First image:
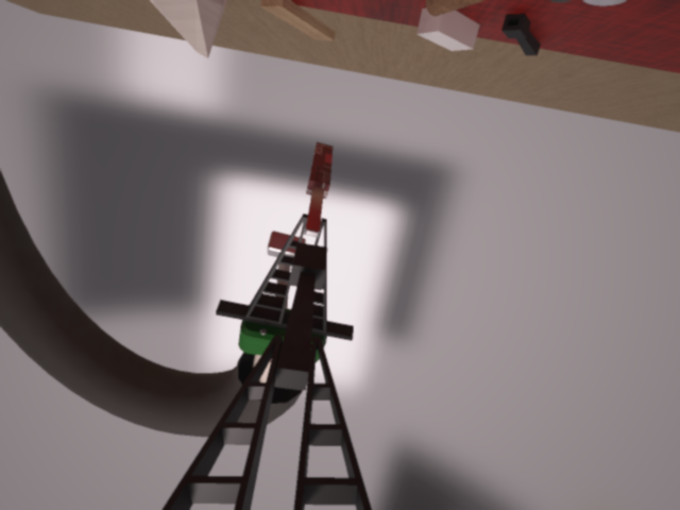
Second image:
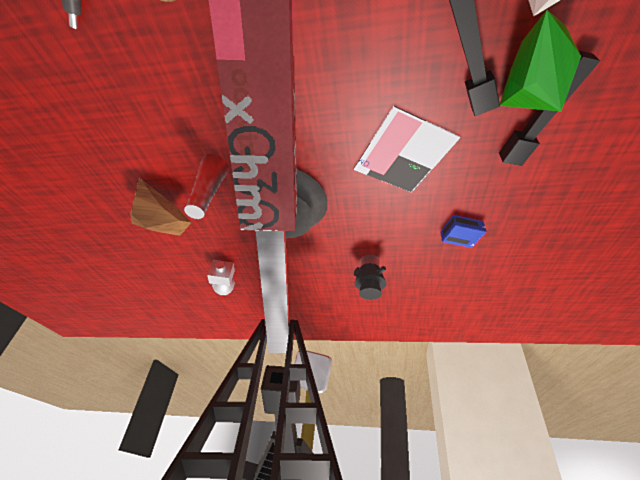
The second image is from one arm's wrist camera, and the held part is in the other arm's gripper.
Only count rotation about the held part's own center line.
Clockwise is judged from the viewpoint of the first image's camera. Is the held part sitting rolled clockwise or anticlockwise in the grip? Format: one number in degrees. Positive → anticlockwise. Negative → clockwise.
-9
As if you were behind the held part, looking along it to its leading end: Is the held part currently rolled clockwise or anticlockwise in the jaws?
clockwise
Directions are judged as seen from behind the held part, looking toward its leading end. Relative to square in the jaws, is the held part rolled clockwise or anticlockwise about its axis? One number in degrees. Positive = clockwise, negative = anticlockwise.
9
